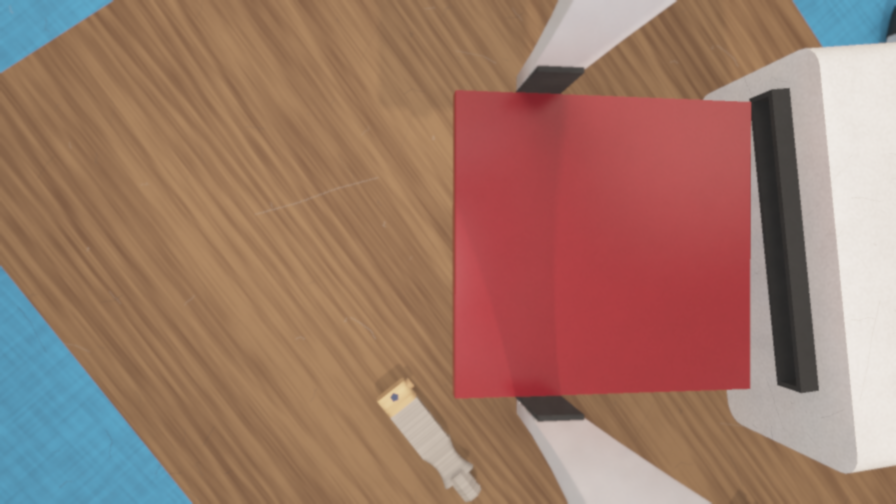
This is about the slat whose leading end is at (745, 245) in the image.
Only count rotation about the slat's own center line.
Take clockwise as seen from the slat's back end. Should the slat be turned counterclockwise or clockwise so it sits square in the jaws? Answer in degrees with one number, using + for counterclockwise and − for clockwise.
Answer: 0
